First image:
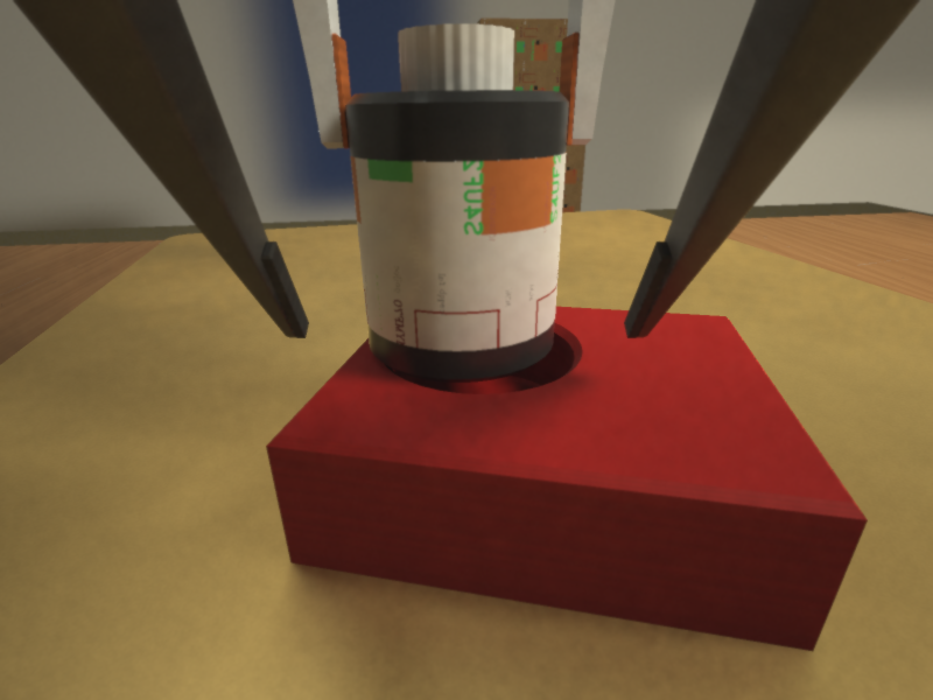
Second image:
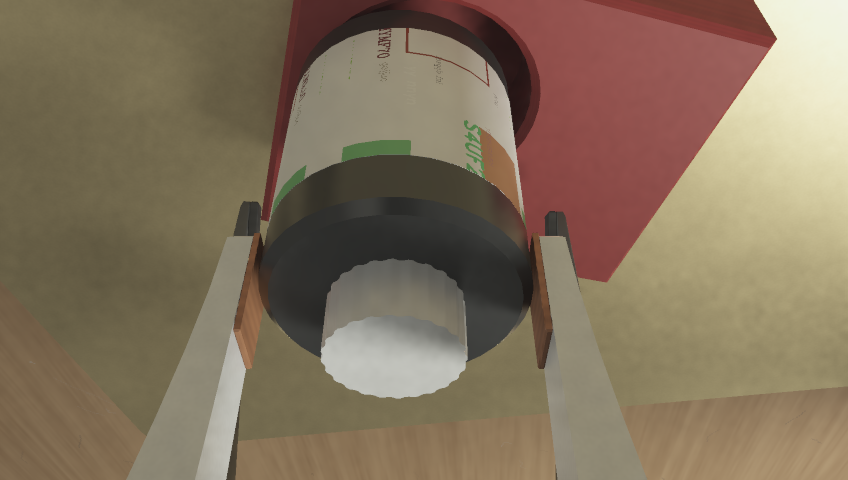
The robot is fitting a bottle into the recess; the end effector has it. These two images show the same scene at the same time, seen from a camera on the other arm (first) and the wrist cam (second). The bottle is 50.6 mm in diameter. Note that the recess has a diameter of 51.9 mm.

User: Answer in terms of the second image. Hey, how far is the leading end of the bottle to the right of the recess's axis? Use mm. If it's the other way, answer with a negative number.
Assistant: -5.3

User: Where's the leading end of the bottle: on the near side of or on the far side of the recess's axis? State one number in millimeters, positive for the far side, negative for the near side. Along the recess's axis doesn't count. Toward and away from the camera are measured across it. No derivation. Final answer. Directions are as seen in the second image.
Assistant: -0.5

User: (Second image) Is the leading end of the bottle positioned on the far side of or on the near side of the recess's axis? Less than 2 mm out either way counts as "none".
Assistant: none
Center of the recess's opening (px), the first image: [480, 344]
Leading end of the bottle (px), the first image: [461, 342]
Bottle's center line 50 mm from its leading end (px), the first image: [458, 151]
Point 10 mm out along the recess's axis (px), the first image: [480, 310]
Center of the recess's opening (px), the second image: [424, 102]
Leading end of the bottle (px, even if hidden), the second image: [402, 101]
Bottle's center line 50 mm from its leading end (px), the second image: [397, 254]
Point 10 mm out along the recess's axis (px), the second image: [424, 127]
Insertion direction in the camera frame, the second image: [0.00, -0.73, 0.68]
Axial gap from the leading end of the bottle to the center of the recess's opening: 0.4 mm
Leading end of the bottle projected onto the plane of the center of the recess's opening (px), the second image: [402, 100]
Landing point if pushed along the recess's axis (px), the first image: [461, 344]

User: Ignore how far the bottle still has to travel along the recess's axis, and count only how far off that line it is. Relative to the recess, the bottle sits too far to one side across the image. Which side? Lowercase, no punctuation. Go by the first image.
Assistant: left

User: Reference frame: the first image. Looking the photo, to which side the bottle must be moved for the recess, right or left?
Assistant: Right
